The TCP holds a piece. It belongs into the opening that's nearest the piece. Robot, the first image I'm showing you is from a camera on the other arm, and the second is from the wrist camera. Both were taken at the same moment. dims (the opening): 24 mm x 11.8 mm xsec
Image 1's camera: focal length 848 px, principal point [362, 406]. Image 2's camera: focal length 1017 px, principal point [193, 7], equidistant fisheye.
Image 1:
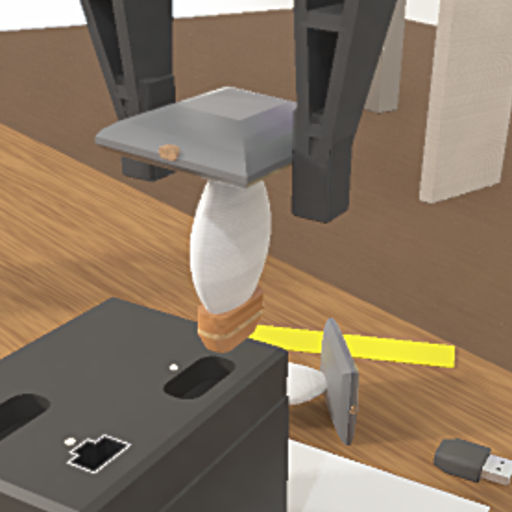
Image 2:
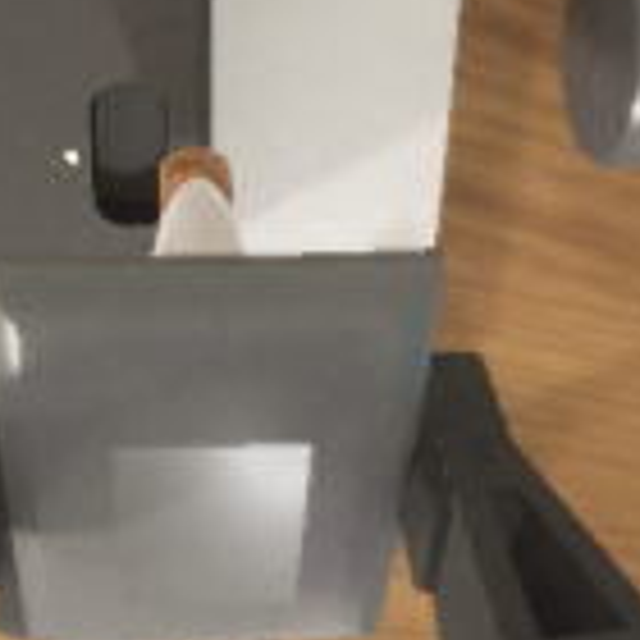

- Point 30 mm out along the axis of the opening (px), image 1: [195, 275]
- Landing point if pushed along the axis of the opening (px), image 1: [231, 386]

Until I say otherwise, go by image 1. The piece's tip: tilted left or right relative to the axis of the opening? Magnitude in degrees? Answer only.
Left, 2 degrees

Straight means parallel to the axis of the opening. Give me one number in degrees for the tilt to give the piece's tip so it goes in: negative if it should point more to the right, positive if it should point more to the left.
-2°

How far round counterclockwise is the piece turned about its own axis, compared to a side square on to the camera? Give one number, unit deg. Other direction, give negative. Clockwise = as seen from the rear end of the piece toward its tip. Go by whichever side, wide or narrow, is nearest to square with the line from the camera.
-32
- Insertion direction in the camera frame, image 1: [-0.06, 0.84, 0.54]
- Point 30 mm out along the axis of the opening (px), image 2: [112, 265]

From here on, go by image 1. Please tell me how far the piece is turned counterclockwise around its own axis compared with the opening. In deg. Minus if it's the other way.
0

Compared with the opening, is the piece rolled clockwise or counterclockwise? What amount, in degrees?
0 degrees
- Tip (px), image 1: [230, 337]
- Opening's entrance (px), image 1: [200, 376]
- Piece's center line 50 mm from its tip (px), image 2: [206, 460]

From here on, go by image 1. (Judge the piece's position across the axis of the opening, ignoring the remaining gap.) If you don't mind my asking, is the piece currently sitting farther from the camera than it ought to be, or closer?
closer

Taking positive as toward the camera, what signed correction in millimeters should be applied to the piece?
-5.3 mm

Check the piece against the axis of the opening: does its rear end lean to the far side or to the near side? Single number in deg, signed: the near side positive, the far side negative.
1

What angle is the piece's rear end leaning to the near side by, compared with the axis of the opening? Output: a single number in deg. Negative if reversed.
1
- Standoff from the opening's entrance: 14.8 mm
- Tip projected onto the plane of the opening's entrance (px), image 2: [196, 155]
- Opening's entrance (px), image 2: [130, 157]
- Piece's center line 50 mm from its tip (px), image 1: [233, 145]
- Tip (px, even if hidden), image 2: [194, 203]
